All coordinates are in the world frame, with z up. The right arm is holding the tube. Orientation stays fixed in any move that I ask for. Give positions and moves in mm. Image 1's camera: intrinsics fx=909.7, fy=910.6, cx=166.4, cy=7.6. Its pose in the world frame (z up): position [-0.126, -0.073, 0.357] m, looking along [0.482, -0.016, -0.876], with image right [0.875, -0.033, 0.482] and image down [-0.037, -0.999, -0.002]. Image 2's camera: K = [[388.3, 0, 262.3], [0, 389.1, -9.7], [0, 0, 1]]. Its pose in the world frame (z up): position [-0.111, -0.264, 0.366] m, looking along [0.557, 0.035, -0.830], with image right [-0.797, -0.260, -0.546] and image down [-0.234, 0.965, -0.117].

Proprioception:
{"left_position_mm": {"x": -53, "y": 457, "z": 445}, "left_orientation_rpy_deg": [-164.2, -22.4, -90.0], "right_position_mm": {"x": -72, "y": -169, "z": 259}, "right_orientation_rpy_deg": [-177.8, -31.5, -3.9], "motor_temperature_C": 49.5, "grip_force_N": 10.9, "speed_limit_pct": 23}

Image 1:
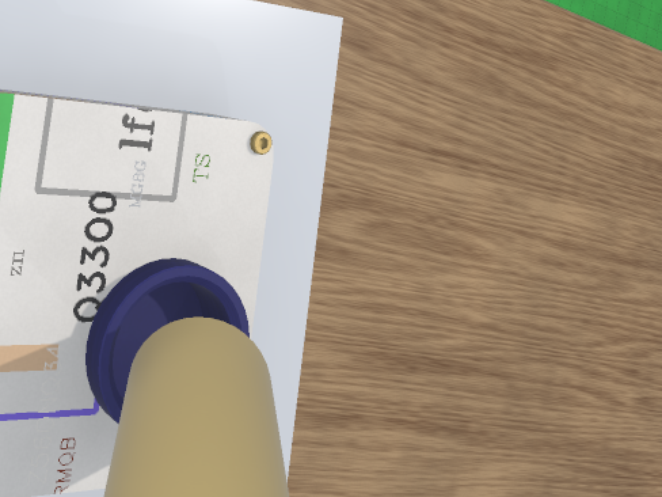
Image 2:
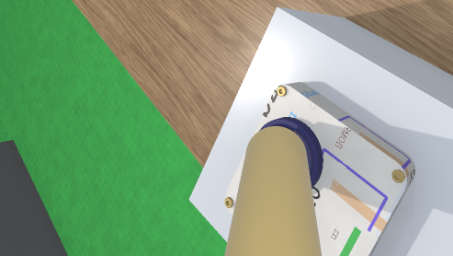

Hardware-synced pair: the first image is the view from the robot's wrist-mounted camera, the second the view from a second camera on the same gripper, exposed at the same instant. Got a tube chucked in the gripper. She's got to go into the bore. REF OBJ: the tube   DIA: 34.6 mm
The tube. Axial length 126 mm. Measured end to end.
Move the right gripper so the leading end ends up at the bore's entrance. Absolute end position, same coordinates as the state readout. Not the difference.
{"x": -71, "y": -165, "z": 247}

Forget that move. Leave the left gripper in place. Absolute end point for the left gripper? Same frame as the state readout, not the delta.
{"x": -53, "y": 457, "z": 445}
